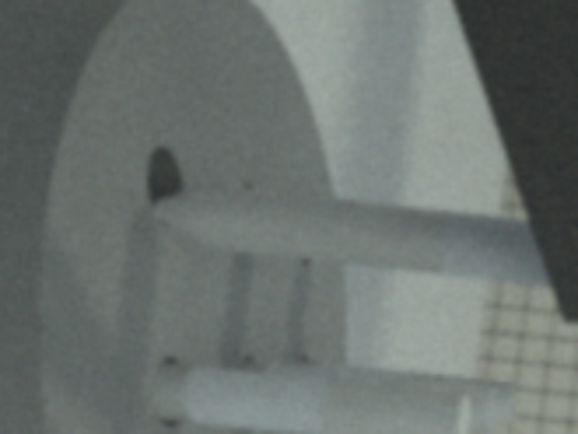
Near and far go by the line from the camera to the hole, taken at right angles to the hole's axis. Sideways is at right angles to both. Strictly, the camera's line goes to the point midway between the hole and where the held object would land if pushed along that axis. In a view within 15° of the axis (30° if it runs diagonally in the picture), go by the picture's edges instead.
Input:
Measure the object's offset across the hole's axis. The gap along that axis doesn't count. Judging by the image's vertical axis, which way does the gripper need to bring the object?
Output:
Up
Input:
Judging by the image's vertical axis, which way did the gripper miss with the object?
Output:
Down
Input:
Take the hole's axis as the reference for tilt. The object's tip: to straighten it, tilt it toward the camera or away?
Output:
Away, by 2°.
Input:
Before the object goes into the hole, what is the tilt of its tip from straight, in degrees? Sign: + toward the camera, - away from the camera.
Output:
+2°
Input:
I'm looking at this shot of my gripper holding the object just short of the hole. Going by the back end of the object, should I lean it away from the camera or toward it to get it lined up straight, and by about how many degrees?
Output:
Toward the camera, 2°
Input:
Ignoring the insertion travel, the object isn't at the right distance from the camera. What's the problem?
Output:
It's too close to the camera.
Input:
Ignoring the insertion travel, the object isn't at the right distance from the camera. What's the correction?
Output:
Move it farther from the camera.
